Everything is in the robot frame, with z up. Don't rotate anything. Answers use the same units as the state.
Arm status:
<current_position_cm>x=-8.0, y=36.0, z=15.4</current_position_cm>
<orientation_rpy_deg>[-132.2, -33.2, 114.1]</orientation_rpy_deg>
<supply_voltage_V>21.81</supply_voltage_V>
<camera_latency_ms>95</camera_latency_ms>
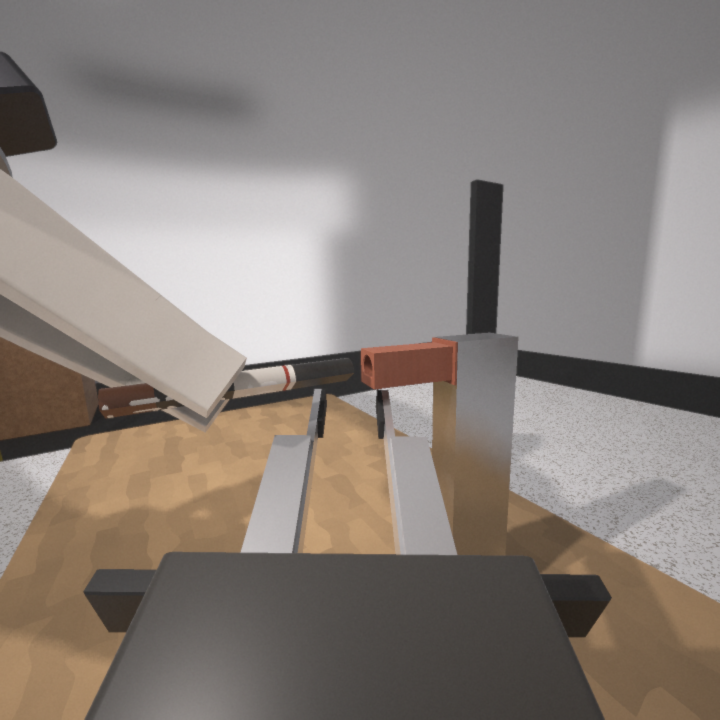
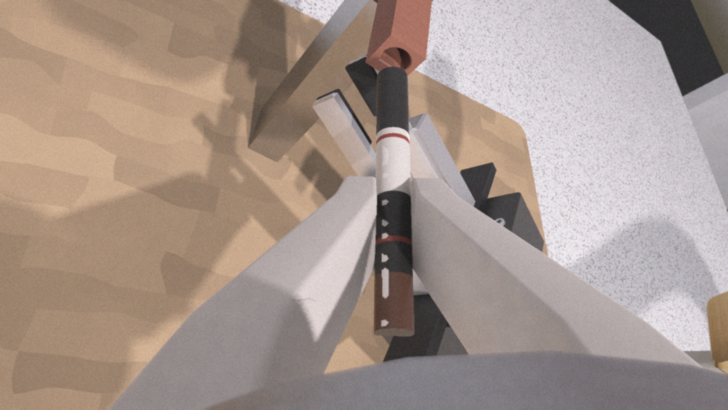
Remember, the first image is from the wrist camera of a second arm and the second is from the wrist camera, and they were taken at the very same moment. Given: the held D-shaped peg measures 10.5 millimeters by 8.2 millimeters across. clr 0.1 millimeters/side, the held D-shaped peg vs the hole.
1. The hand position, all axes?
x=-8.0, y=36.0, z=15.4
